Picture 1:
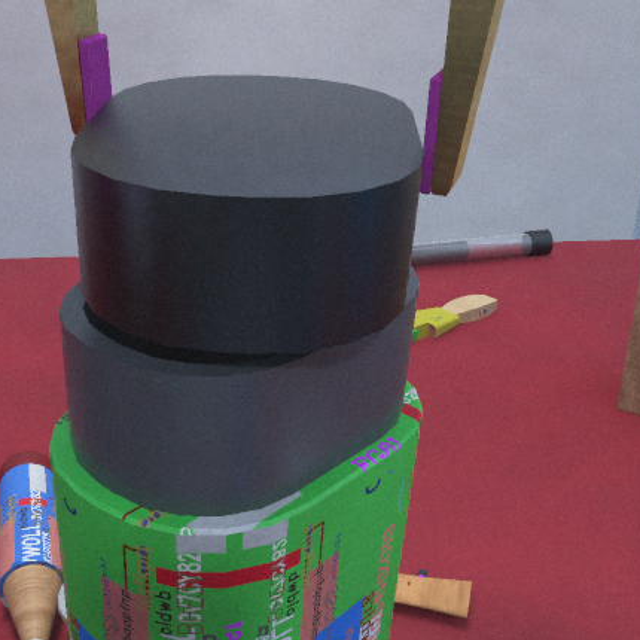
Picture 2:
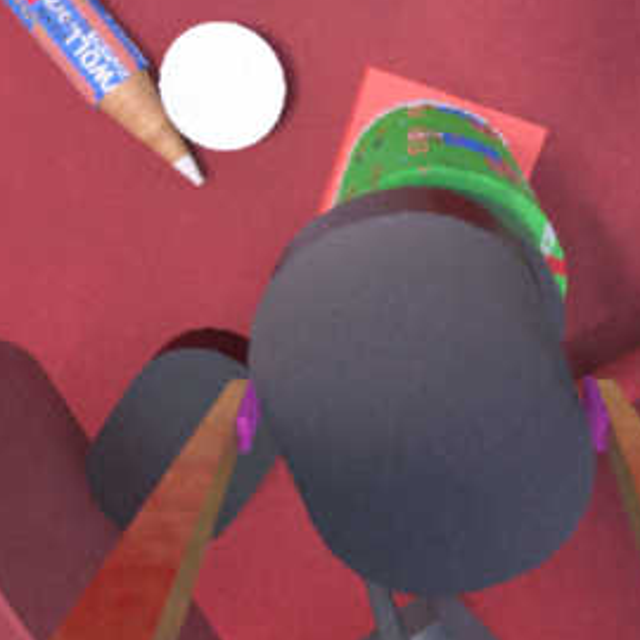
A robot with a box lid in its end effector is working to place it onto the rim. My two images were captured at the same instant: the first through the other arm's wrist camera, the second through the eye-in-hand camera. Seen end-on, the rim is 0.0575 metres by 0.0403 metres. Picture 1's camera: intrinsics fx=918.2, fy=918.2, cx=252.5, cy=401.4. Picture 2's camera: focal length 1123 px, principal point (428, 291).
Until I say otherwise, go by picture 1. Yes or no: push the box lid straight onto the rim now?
No. Turn the box lid 39 deg clockwise, as seen from its tail end. Shift the box lid 2.7 mm nearer to the camera. Then guide it straight on.
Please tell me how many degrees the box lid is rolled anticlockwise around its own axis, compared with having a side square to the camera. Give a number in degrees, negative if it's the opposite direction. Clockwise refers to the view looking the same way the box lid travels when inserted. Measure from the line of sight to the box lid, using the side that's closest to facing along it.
-4
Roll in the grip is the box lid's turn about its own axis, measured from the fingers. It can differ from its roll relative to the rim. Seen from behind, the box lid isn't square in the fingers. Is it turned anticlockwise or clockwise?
anticlockwise
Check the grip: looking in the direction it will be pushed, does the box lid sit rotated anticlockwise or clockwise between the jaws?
It sits rotated anticlockwise between the jaws.
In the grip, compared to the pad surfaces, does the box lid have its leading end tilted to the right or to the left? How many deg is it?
Left, 1 deg
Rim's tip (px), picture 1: (247, 288)
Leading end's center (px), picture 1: (250, 256)
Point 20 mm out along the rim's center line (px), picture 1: (250, 157)
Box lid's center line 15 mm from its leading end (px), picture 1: (253, 158)
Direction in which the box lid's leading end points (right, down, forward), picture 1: [-0.03, 0.85, 0.52]
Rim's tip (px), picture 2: (427, 374)
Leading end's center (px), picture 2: (423, 368)
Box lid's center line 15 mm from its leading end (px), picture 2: (424, 402)
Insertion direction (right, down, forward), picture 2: [-0.02, -0.29, 0.96]
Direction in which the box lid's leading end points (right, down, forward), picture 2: [-0.02, -0.29, 0.96]
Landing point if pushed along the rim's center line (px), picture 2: (423, 360)
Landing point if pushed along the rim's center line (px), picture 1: (250, 280)
